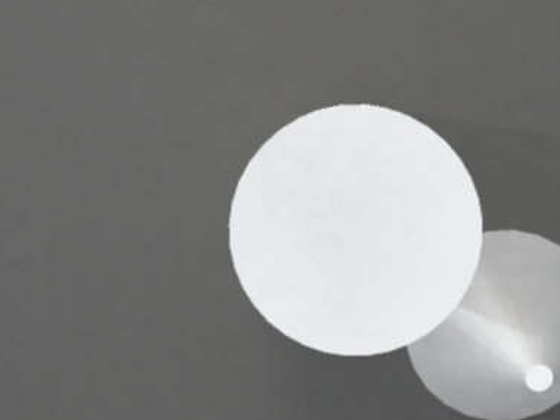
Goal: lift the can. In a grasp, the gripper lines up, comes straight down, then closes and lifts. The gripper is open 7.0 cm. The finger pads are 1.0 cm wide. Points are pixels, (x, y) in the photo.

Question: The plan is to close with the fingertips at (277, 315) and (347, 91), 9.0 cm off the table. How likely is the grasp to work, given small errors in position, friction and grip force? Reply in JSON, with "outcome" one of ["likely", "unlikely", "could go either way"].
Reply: {"outcome": "likely"}
